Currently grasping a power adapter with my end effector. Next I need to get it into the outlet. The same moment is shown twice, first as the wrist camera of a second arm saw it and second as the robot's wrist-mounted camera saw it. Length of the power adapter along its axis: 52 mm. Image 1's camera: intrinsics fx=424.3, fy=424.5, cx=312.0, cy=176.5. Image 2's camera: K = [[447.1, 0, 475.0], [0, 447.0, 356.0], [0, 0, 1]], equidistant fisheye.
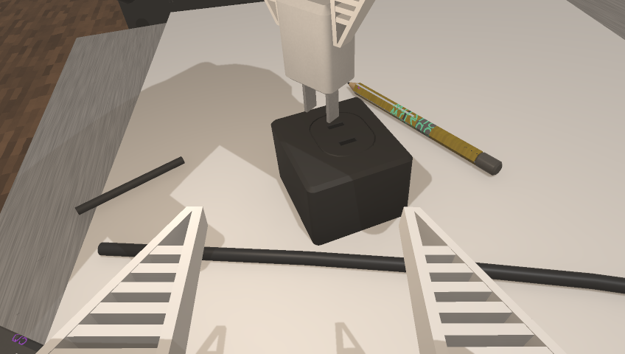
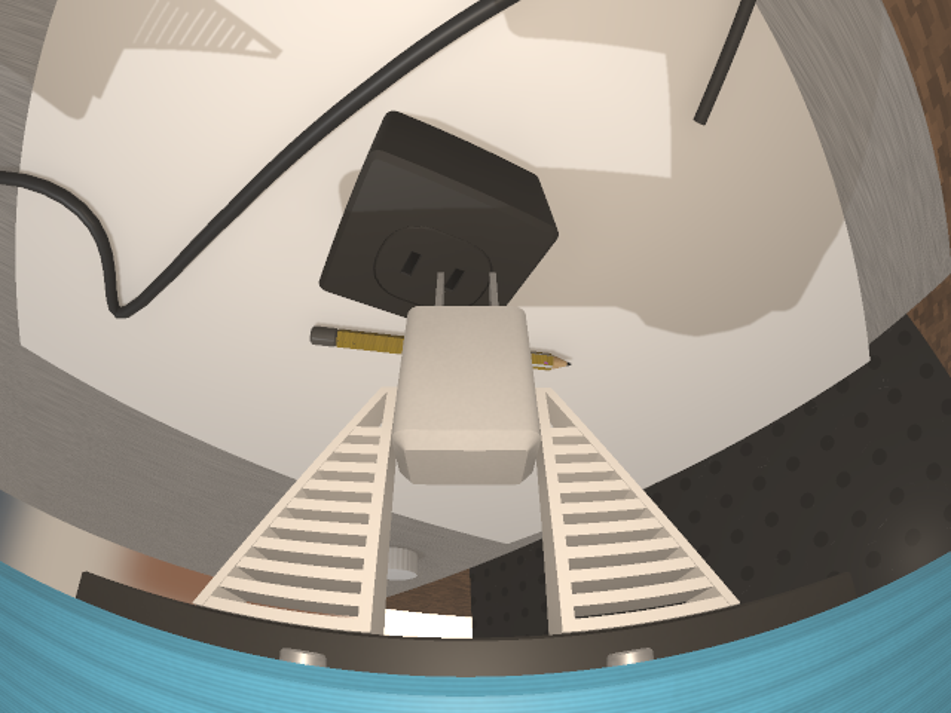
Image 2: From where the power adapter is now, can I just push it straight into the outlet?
Not yet. Roll the power adapter 27° clockwise, as seen from its rear end. Move the power adapter 8.7 mm left and 2.8 mm away from the camera. Then slide it straight in.
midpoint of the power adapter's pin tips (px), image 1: (321, 114)
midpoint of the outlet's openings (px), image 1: (341, 132)
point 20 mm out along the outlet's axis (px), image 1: (340, 93)
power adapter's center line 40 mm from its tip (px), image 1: (316, 25)
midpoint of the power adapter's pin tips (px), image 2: (466, 281)
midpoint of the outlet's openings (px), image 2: (432, 272)
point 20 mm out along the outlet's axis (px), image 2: (430, 324)
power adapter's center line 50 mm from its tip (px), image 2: (466, 460)
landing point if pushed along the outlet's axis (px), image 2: (465, 263)
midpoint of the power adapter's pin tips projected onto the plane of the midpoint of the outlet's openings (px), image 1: (322, 128)
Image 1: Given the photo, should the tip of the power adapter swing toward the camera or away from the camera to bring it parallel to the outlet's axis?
toward
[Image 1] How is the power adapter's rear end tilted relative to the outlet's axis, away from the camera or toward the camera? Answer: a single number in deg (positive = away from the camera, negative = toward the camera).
-2
